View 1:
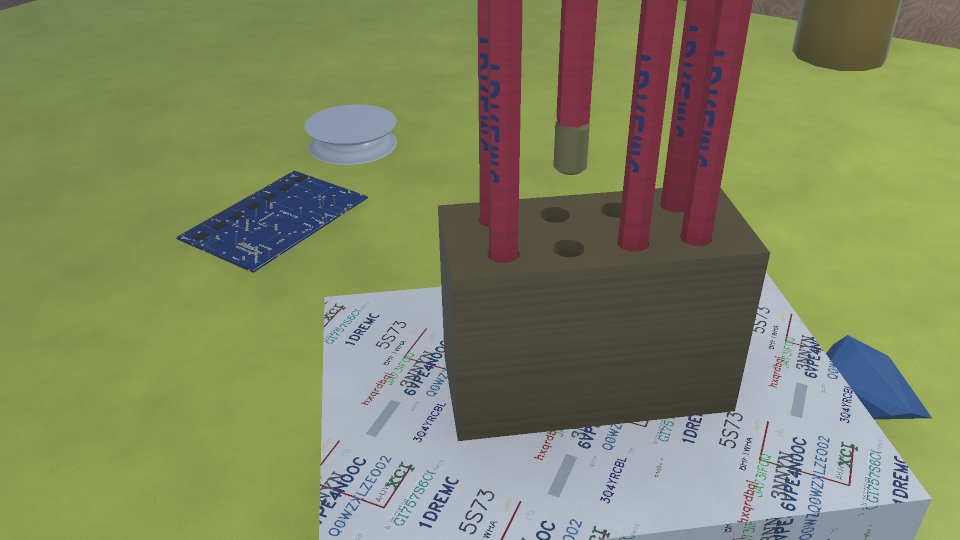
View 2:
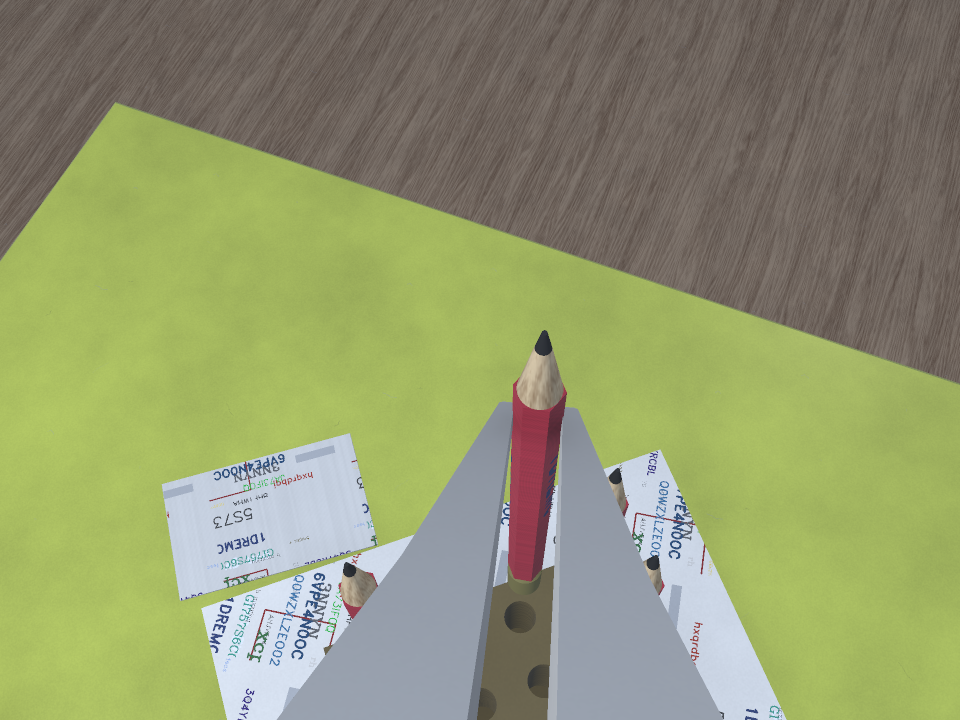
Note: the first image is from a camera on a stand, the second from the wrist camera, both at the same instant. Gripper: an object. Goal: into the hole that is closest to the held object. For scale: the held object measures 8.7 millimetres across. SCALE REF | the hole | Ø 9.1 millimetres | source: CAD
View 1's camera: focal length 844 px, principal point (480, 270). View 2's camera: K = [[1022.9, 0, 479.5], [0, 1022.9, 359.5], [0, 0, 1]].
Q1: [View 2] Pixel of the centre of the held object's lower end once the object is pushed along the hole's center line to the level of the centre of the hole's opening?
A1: (521, 604)
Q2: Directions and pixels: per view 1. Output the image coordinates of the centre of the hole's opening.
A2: (568, 248)
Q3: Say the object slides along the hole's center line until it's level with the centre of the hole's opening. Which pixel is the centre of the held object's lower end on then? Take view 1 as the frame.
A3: (565, 255)
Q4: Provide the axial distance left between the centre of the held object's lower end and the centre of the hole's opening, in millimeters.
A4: 27.2 mm
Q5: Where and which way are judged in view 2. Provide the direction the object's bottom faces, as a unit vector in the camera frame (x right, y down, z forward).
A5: [0.02, 0.45, 0.89]
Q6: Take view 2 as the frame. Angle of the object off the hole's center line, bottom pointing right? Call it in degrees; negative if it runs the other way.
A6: 0
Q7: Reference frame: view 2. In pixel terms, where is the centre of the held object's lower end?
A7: (523, 579)
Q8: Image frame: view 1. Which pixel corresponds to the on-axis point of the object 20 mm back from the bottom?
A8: (574, 97)
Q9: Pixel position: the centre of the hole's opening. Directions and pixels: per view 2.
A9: (520, 617)
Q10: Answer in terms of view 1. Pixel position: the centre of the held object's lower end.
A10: (569, 168)
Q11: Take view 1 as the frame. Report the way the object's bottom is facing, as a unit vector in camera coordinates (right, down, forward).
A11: [0.01, 0.82, 0.57]
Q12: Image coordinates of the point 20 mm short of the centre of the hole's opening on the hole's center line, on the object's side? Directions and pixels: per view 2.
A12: (521, 600)
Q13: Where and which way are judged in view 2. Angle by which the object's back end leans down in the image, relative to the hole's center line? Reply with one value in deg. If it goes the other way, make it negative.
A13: 0
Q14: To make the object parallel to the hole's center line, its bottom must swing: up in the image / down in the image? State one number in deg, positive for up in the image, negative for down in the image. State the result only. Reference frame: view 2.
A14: 0
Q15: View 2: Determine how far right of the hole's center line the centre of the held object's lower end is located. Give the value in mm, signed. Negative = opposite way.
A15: +0.6
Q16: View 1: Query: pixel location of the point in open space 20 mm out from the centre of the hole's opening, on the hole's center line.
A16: (572, 186)
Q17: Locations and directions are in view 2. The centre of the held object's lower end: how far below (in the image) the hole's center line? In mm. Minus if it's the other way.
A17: -3.7
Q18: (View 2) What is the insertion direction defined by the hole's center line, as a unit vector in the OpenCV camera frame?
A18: [0.02, 0.45, 0.89]
